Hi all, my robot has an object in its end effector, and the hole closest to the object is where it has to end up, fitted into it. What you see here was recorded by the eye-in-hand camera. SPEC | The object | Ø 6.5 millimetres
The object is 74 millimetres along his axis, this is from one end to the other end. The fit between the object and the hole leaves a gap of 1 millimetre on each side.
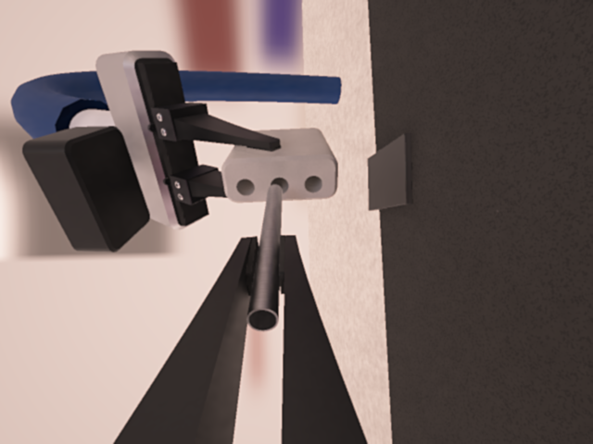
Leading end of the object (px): [275, 191]
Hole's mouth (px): [279, 185]
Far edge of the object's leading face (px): [274, 198]
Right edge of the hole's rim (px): [288, 186]
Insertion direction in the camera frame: [-0.03, -0.49, 0.87]
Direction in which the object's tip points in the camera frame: [-0.03, -0.45, 0.89]
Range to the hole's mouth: 13.2 cm
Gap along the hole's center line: 9 mm
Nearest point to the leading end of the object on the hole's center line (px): [279, 193]
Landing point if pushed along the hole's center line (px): [275, 184]
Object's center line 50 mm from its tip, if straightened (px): [269, 260]
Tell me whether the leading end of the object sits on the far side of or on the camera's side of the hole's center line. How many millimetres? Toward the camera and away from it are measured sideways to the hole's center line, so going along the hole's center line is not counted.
Camera's side, 1 mm
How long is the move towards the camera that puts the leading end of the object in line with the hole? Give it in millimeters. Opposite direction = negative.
-1
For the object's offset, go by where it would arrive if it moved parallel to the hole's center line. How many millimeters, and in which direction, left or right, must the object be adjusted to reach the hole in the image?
2 mm, right
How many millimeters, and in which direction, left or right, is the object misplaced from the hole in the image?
2 mm, left
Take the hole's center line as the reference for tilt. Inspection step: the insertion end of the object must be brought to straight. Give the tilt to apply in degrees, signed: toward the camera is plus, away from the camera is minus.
2.5°
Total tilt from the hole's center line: 2.5 deg
